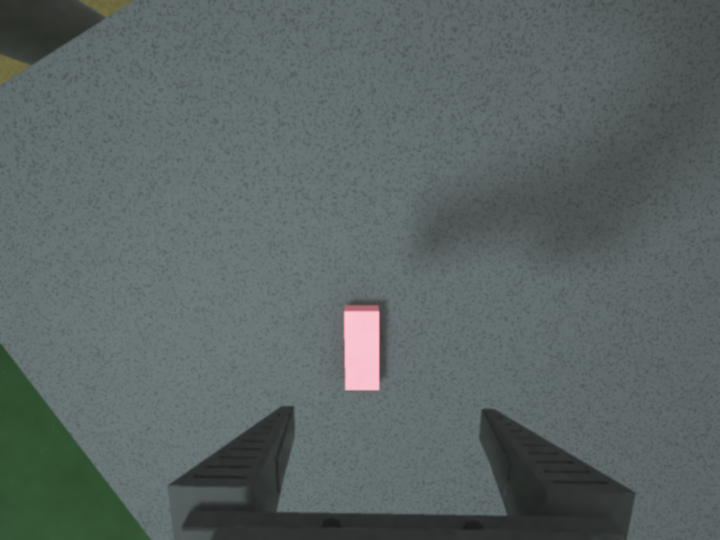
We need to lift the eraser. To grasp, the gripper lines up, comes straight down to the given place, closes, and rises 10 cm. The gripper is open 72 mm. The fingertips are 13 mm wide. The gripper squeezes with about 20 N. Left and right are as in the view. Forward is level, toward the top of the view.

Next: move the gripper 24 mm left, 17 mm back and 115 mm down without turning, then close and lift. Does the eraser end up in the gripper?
Yes

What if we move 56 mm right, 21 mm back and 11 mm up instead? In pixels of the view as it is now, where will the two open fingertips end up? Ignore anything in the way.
(443, 491) and (637, 494)

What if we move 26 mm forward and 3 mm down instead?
(293, 356) and (482, 359)

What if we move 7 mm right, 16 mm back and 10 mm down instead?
(317, 440) and (487, 443)

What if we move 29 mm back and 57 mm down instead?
(314, 405) and (445, 407)

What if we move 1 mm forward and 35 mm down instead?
(307, 374) and (459, 376)

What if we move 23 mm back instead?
(296, 471) and (476, 473)
